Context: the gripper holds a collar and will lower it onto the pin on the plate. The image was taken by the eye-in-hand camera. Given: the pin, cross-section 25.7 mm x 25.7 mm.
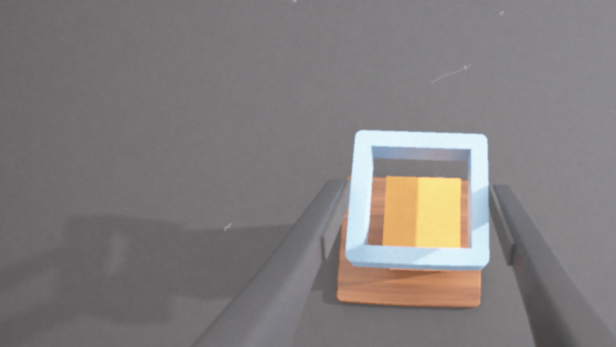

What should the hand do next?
It's lined up and straight, so guide it straight on.
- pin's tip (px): [422, 213]
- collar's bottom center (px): [419, 205]
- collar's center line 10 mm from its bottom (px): [419, 196]
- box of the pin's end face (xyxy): [382, 176, 460, 251]
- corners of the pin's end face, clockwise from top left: [386, 176], [460, 178], [459, 251], [382, 249]
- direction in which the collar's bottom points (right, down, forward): [-0.01, 0.42, 0.91]
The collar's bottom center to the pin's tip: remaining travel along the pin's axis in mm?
Can't tell exactly from nearly end-on: roughly 0 to 14 mm. A side view would settle it.
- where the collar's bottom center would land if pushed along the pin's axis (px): [418, 213]
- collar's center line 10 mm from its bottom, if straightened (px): [419, 196]
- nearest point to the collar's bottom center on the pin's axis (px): [422, 205]
